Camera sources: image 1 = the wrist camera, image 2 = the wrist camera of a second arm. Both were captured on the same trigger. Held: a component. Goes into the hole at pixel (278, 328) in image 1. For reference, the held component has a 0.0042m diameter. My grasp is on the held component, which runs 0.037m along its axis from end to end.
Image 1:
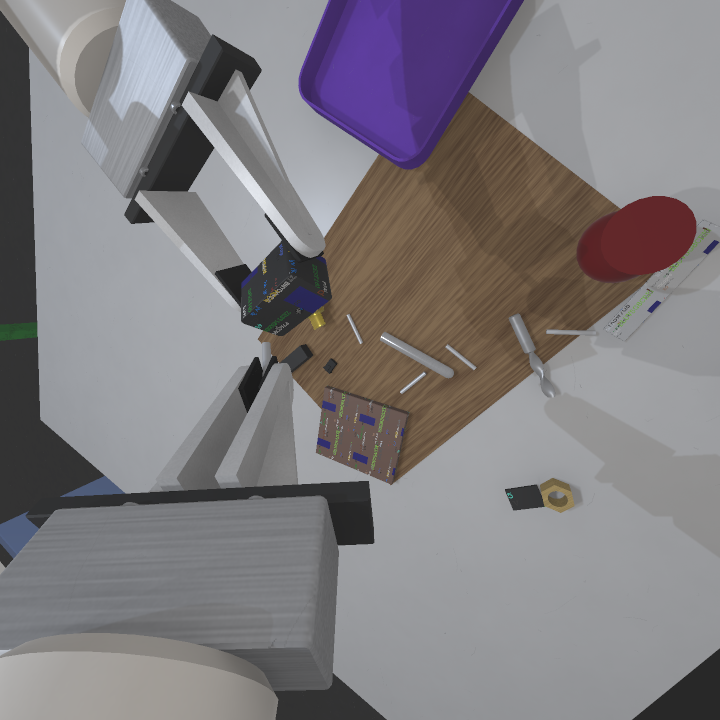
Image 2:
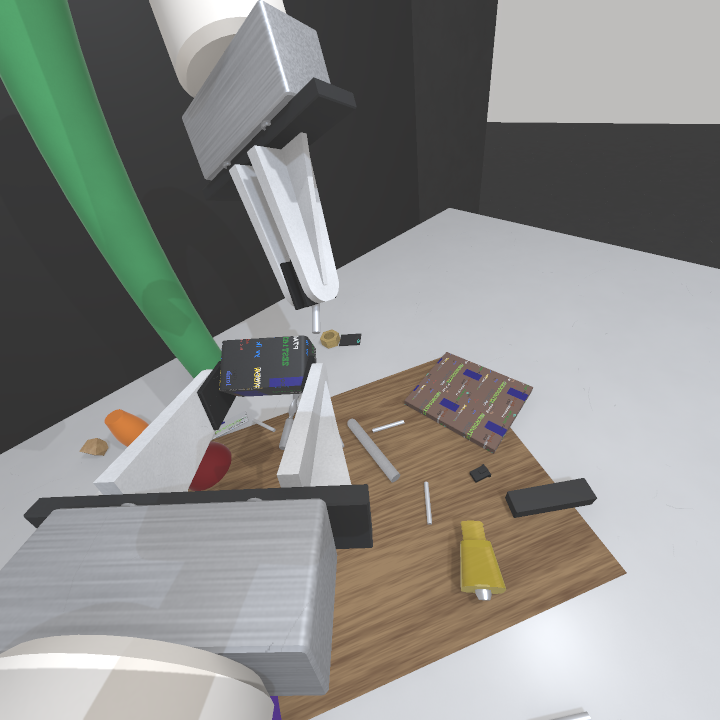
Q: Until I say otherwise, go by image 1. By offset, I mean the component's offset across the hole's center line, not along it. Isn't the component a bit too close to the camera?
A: No
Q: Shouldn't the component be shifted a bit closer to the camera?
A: Yes
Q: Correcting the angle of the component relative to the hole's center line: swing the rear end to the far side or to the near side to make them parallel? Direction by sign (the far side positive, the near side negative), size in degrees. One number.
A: 0
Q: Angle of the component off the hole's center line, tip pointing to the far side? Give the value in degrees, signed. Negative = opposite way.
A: 0
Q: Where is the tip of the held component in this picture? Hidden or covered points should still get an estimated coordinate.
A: (266, 344)
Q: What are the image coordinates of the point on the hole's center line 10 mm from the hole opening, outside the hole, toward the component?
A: (279, 344)
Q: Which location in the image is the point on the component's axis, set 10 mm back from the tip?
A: (266, 361)
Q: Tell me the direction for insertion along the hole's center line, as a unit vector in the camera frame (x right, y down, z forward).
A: [-0.17, -0.87, 0.46]
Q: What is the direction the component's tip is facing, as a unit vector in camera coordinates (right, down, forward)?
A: [-0.17, -0.87, 0.46]
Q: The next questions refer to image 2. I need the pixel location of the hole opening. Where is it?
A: (302, 346)
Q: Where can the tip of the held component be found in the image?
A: (316, 332)
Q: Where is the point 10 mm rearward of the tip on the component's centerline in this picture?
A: (315, 314)
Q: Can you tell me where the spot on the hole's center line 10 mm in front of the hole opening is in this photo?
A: (302, 328)
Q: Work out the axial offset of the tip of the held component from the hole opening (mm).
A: 6.3 mm
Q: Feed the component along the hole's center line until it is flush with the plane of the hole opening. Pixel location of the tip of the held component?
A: (316, 344)
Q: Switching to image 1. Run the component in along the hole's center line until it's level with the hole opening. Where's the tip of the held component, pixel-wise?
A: (265, 333)
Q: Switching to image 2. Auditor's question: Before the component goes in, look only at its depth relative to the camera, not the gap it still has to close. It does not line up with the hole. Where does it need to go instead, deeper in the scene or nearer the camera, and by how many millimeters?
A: Deeper in the scene, 3.9 mm
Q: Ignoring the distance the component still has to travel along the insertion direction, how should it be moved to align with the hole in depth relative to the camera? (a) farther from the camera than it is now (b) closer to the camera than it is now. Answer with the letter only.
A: a
